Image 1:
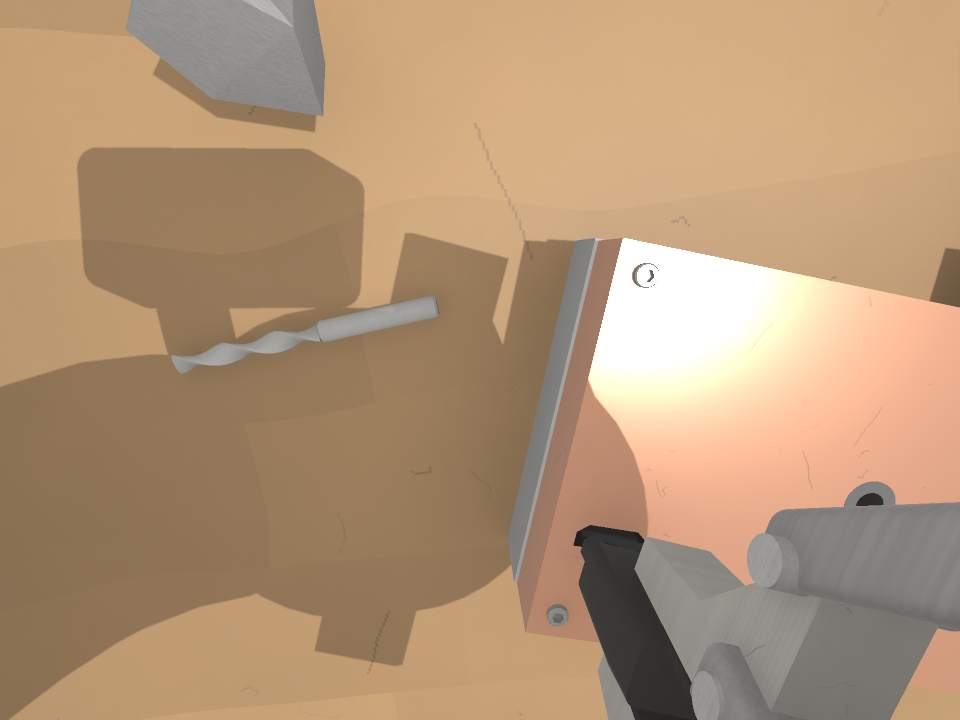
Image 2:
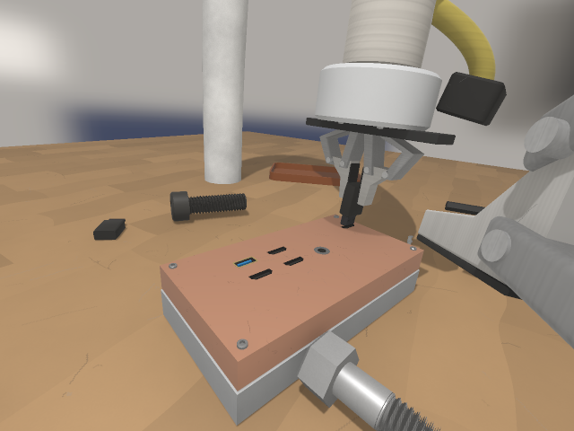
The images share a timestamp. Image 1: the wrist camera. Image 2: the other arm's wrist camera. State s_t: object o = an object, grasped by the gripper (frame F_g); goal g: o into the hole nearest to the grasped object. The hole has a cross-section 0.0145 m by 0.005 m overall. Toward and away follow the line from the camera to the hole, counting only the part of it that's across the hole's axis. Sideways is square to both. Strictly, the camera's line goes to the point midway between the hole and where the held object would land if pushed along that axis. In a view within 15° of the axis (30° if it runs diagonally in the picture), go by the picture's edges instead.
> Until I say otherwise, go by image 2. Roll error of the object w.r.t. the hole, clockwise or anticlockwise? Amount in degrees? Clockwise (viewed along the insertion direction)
3° clockwise
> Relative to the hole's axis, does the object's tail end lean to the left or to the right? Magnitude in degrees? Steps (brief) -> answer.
Leading end at [347, 223]
30 mm back along its center line: [356, 188]
If it were straight, that would be at [353, 188]
The difference has a component of 3.1 px to the right
At about 1.33 px/mm, that's 3.1 / 1.33 = 2.3 mm
Its tail end leans asin(2.3 / 30) = 4° that way, so its leading end points to the left
Answer: 4° right
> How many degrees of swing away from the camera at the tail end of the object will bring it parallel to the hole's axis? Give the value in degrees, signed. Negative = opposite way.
1
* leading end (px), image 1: [617, 548]
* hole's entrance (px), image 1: [611, 539]
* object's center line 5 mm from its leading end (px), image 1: [625, 562]
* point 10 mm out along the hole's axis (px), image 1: [628, 572]
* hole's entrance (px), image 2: [348, 226]
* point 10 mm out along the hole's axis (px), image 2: [350, 214]
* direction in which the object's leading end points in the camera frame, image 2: [-0.14, 0.91, 0.39]
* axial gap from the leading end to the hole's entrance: 2.2 mm
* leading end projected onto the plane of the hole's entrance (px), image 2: [347, 226]
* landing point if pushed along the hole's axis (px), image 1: [614, 541]
